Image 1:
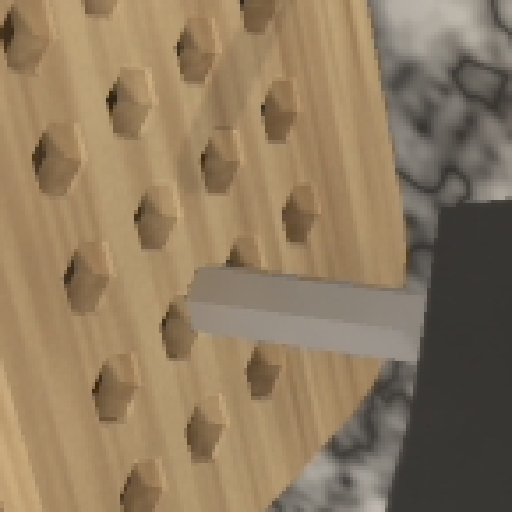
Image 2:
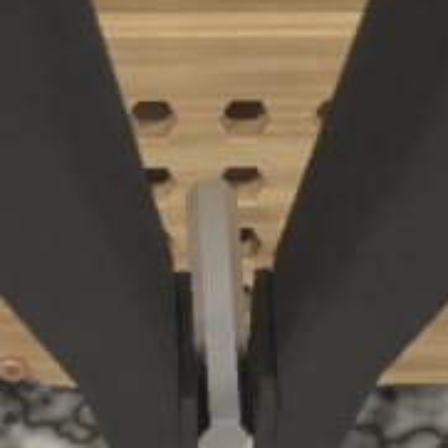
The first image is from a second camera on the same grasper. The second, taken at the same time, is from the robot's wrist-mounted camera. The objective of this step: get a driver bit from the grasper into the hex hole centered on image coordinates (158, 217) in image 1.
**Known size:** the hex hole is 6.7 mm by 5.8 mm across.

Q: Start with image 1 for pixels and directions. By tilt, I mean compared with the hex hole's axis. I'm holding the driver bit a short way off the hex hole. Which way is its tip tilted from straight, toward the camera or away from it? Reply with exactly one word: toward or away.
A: toward
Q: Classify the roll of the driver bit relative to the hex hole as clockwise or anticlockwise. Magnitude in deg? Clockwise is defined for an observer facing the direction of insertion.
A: anticlockwise, 2°
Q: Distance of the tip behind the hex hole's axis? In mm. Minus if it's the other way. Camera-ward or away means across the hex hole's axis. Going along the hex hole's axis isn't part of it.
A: -1
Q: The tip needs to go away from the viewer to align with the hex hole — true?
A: yes
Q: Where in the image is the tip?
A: [202, 296]
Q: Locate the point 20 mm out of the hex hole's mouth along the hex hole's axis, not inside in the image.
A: [353, 246]
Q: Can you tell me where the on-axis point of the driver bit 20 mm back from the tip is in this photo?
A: [408, 325]
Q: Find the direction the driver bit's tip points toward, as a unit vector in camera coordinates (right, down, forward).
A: [-0.90, -0.10, 0.42]
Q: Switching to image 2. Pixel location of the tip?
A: [210, 193]
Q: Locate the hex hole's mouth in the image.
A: [241, 186]
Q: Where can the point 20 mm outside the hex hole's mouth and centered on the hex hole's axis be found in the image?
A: [250, 296]
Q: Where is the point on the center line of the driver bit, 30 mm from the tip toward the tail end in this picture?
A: [222, 380]
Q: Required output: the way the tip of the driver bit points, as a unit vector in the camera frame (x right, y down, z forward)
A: [-0.03, -0.80, 0.60]
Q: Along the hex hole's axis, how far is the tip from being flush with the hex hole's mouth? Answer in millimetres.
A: 7 mm
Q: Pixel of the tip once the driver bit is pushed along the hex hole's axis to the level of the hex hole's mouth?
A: [208, 157]
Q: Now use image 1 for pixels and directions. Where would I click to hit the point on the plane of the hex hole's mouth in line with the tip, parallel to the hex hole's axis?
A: [138, 286]
